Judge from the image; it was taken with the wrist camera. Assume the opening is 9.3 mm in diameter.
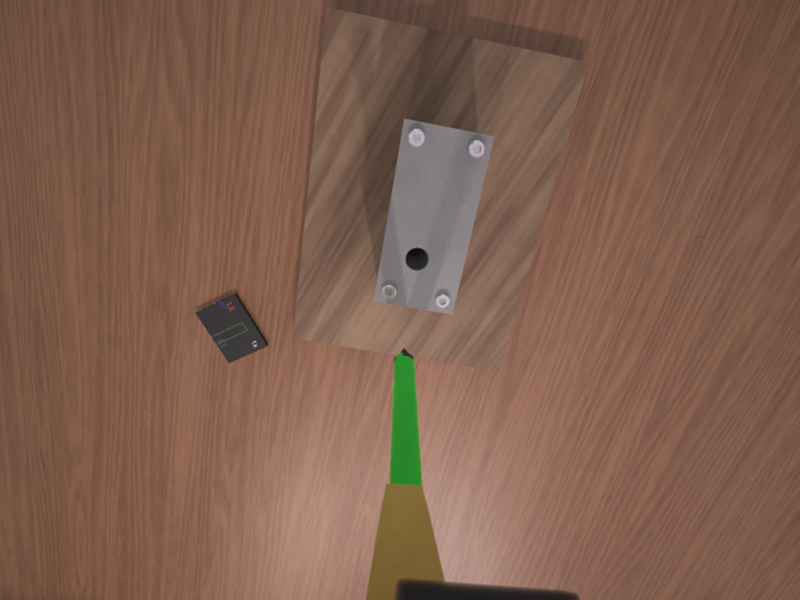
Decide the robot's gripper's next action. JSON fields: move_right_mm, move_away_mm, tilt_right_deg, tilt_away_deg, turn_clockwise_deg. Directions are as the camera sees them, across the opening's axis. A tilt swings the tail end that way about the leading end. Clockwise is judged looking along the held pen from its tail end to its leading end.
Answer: {"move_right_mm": 8.3, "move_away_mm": -38.3, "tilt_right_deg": 0, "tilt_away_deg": 0, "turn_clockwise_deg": 0}

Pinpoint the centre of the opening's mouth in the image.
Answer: (417, 259)

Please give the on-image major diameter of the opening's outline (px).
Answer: 23 px

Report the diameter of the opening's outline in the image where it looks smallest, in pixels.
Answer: 23 px

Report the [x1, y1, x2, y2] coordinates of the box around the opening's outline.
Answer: [405, 247, 428, 270]

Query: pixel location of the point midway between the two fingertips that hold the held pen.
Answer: (399, 520)

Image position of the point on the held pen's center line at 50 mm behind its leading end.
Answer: (405, 420)

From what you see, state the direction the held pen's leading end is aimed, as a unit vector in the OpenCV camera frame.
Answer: [0.01, -0.31, 0.95]

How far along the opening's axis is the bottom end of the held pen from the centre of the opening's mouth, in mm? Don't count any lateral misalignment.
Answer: Can't tell exactly when looking along the axis: about 0 to 14 mm. A side view would settle it.

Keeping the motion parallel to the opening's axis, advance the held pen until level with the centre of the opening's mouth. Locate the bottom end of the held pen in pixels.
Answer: (404, 347)

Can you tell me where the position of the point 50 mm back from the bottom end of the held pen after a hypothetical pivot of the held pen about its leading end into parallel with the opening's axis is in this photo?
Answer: (406, 420)
